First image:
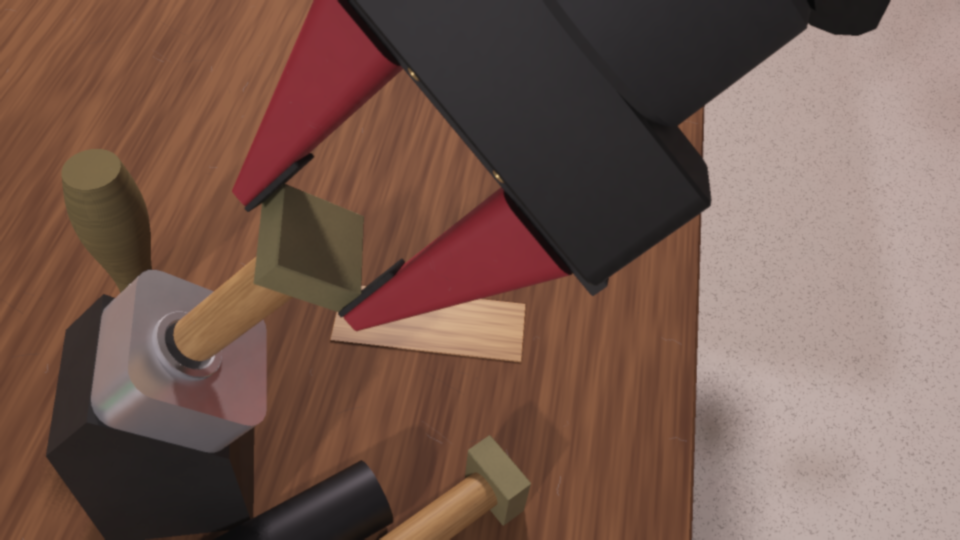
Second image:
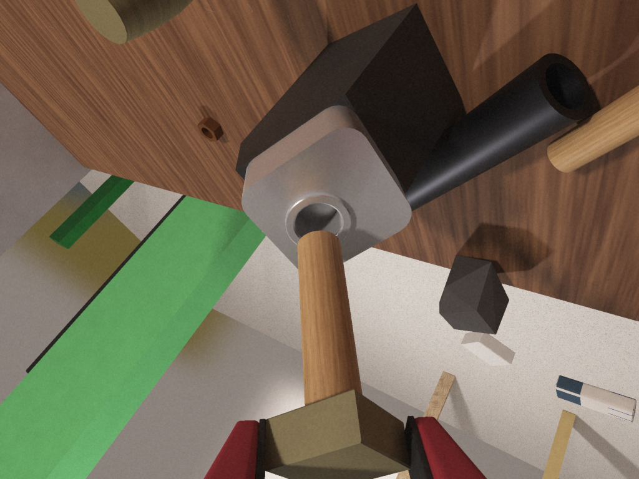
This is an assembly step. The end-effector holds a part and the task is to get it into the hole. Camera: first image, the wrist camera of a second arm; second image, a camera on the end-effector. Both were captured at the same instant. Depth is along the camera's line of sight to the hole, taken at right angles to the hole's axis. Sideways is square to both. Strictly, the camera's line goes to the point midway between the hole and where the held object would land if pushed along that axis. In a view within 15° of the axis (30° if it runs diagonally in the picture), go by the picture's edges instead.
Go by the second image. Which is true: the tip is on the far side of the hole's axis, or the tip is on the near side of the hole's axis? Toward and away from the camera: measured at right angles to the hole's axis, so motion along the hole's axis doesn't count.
far side

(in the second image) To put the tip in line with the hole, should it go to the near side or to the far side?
near side

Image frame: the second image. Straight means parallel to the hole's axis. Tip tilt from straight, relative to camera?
10.3° toward the camera.

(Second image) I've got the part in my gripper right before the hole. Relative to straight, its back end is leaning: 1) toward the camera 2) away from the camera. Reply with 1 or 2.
2

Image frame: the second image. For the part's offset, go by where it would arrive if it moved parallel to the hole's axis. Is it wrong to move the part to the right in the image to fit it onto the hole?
No

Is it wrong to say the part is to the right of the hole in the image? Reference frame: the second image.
Yes

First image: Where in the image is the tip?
[197, 337]

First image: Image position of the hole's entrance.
[190, 343]

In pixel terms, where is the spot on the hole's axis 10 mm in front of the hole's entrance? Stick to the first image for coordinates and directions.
[205, 331]

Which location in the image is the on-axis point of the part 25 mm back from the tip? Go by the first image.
[230, 311]

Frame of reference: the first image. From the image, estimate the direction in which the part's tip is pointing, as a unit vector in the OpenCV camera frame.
[-0.66, 0.41, 0.63]

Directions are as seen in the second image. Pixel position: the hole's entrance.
[318, 224]

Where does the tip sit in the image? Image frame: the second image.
[318, 246]

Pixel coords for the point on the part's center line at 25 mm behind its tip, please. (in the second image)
[323, 296]

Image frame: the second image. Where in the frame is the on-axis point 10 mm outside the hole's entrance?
[320, 238]

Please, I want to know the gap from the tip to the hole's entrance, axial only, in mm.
9.0

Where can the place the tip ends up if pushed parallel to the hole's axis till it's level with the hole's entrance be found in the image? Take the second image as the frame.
[317, 233]

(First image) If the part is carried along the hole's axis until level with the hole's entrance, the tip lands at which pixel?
[183, 349]
